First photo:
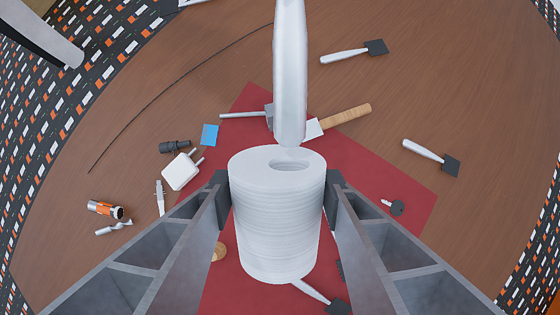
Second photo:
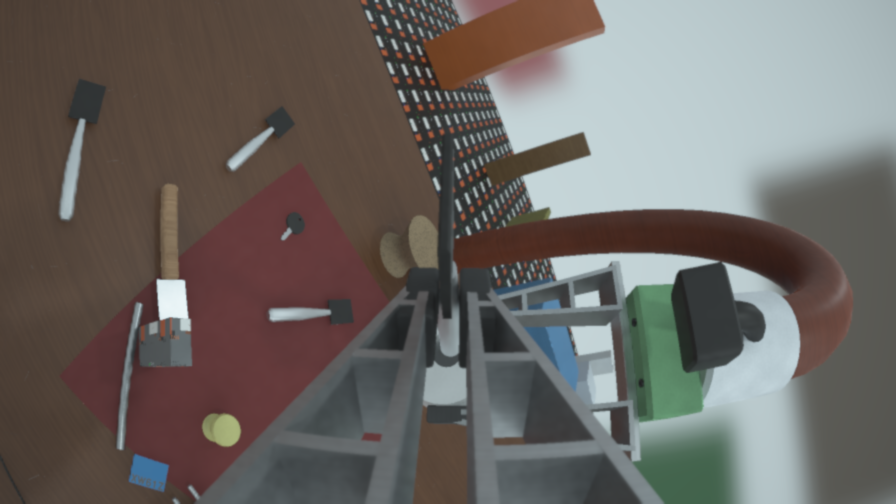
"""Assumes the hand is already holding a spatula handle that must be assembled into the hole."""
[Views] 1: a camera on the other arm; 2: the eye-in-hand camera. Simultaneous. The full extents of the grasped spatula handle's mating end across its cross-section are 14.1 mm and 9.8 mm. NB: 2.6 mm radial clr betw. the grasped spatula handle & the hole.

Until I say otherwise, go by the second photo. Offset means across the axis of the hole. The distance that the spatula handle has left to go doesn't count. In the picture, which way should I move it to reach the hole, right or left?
left
